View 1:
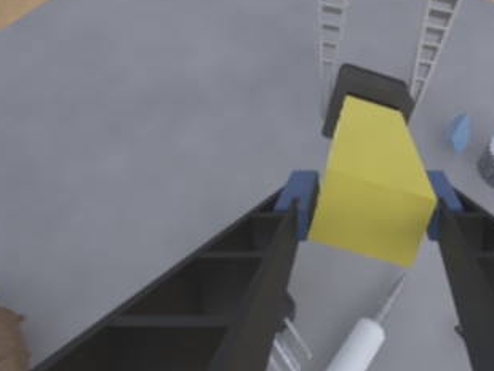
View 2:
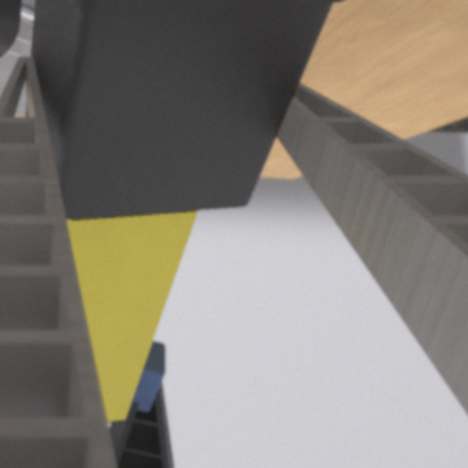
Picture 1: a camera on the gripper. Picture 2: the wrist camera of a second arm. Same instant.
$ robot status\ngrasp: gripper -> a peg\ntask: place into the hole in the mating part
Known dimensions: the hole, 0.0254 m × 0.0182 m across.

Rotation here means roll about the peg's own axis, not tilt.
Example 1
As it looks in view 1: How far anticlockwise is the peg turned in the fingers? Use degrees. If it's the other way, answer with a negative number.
-18
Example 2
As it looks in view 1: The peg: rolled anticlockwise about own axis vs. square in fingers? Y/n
No
